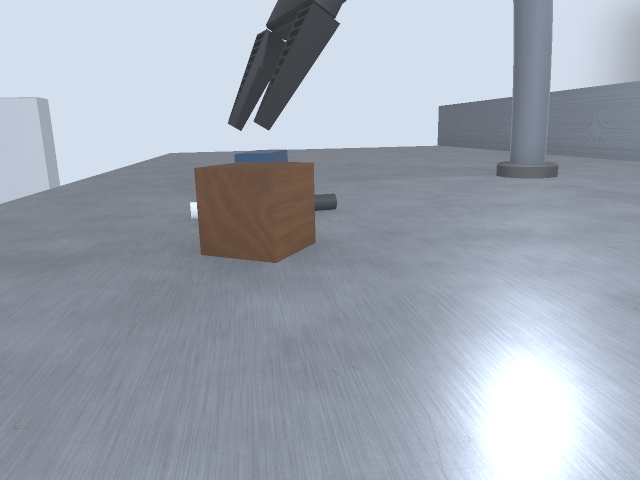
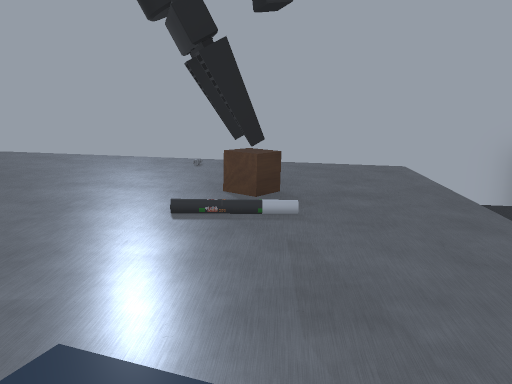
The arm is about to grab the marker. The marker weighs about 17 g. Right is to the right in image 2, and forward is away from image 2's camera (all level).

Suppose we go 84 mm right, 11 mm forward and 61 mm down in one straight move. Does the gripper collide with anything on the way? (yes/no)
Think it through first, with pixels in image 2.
Path of the gripper's tip: [248, 139] to [322, 195]
Height above the table: 83 mm to 22 mm
Nothing is in the way.
Answer: no
